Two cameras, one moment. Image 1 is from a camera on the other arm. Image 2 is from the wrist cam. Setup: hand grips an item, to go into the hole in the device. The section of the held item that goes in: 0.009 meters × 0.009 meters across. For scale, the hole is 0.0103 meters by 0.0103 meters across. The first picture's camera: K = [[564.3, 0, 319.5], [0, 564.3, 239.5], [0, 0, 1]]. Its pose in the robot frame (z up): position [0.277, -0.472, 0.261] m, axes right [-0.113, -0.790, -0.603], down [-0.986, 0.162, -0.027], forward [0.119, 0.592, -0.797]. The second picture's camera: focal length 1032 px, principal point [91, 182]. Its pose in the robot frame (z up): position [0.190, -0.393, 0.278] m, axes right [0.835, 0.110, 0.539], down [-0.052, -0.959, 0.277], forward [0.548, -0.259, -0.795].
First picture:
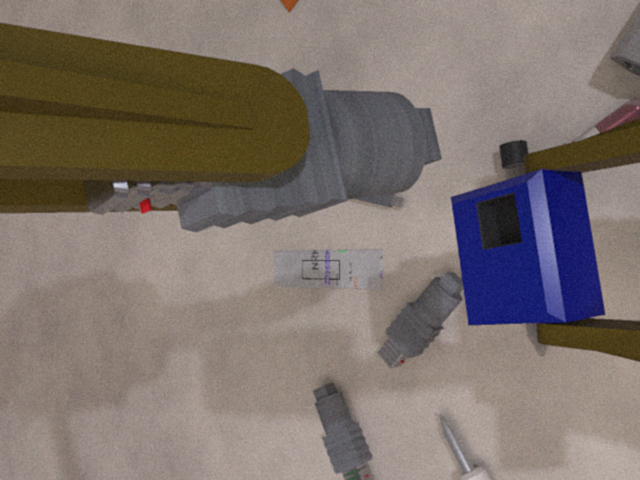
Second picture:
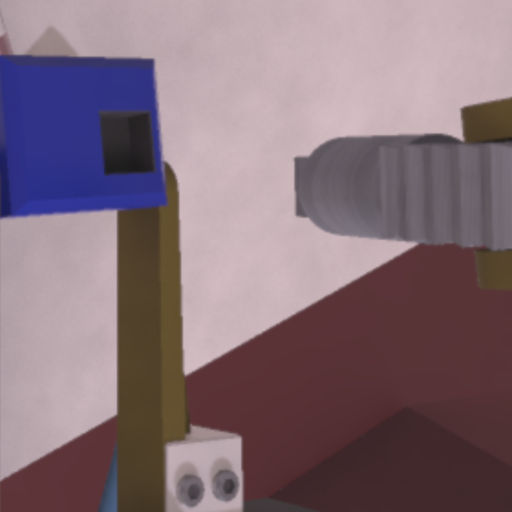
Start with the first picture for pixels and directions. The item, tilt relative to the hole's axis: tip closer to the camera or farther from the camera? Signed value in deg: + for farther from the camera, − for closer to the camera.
7
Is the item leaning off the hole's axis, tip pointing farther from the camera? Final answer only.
yes
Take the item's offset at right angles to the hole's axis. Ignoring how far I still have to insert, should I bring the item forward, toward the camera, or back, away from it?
I should bring it back.
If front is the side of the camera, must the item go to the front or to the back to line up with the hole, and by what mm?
To the back, 6.8 mm.
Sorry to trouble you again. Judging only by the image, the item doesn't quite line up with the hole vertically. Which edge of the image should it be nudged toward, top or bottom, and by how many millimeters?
Bottom, 15.2 mm
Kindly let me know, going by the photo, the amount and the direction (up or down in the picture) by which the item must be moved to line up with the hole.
Down, 15.2 mm
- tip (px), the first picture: [417, 141]
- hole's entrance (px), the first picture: [498, 221]
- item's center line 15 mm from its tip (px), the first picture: [355, 144]
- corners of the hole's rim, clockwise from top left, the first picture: [477, 203], [513, 193], [520, 241], [483, 248]
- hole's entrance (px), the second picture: [127, 142]
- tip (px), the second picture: [317, 185]
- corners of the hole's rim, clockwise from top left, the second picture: [100, 112], [149, 112], [154, 171], [105, 173]
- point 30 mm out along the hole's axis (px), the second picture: [245, 118]
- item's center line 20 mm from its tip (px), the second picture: [411, 188]
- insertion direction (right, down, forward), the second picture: [-0.54, 0.08, 0.84]
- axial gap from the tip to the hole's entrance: 30.3 mm
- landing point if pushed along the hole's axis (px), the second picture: [193, 199]
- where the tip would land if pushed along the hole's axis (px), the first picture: [529, 150]
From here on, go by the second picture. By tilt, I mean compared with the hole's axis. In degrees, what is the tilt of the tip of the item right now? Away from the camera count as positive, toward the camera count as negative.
+8°
